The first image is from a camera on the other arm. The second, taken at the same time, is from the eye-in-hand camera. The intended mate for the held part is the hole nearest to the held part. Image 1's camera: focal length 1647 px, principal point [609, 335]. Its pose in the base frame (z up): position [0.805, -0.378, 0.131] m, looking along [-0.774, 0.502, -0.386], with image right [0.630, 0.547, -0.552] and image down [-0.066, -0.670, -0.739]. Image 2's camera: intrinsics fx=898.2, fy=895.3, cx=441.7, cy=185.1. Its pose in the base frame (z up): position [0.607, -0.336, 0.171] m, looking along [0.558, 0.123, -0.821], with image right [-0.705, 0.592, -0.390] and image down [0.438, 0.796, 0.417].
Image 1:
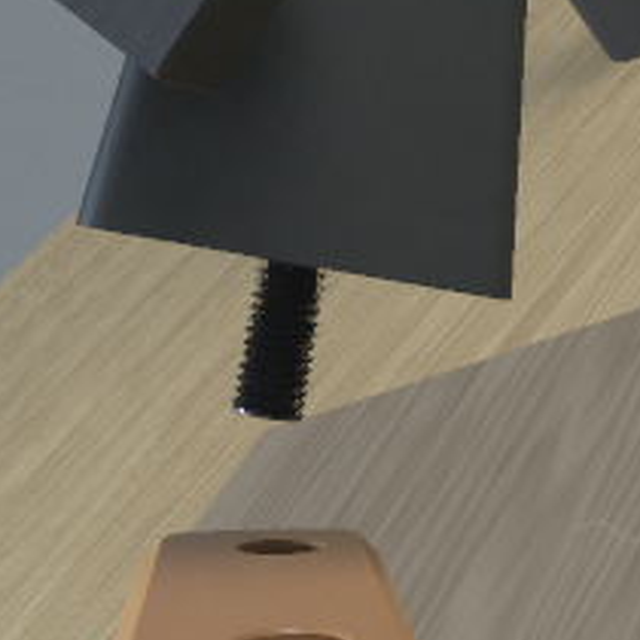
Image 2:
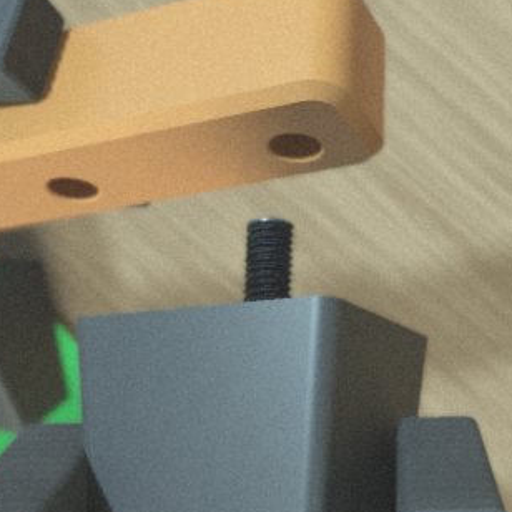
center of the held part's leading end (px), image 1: [267, 414]
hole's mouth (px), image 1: [280, 546]
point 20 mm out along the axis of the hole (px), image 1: [280, 301]
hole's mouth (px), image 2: [295, 148]
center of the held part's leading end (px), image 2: [270, 224]
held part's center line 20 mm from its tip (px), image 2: [263, 389]
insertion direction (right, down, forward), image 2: [-0.02, -0.88, 0.48]
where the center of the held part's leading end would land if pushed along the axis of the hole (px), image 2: [276, 147]
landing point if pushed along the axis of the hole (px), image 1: [267, 551]

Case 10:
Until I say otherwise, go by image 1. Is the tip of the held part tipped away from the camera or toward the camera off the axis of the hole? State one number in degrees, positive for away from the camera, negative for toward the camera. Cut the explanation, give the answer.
3

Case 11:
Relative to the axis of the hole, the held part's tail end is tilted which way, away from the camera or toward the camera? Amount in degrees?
toward, 3°

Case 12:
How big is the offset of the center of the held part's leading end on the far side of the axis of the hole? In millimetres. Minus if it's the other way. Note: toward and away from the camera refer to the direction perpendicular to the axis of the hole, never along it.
-2.1

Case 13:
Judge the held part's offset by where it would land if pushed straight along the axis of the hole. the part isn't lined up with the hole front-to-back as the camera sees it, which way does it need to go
back, away from the camera

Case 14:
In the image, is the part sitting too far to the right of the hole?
No
